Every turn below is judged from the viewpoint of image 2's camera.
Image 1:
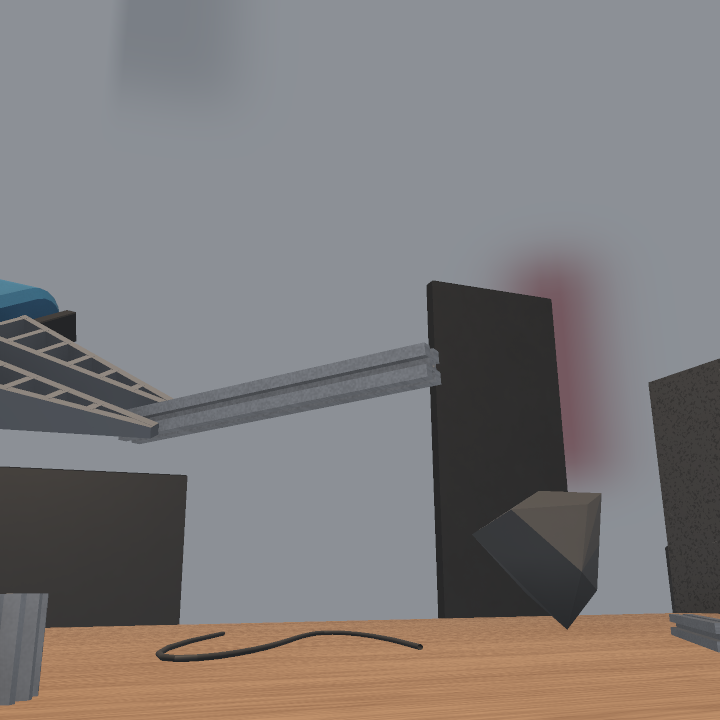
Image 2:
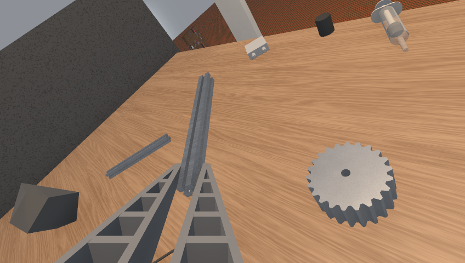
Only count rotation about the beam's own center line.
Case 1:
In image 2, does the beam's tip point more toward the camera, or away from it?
away
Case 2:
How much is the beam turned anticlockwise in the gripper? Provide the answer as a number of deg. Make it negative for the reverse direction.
+29.7
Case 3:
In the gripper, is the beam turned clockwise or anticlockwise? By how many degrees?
anticlockwise, 29.7°
